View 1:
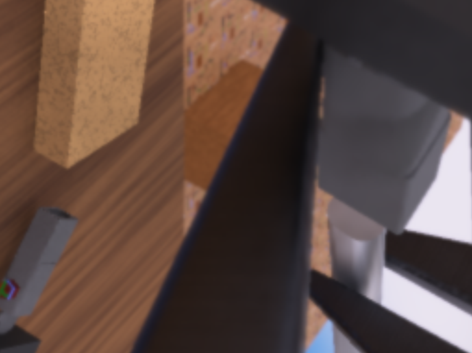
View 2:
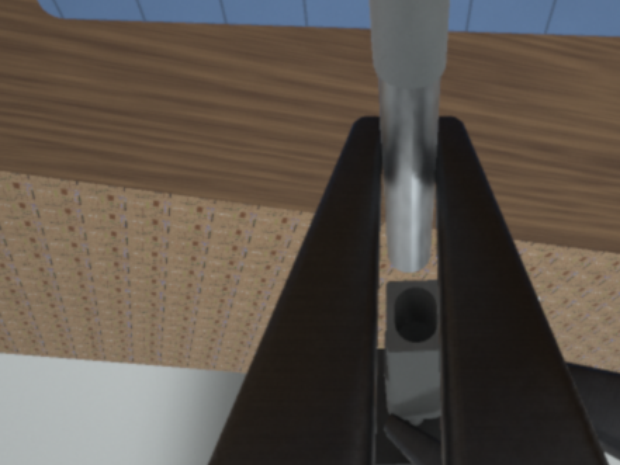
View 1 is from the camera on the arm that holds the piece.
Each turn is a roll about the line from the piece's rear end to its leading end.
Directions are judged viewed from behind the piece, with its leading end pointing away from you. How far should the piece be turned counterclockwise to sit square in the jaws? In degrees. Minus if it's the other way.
30
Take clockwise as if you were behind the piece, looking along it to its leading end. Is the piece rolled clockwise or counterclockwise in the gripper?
Clockwise
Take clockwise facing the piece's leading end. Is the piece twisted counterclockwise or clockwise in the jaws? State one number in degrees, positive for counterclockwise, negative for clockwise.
30
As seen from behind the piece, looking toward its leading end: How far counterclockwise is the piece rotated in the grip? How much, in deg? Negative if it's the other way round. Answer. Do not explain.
-30
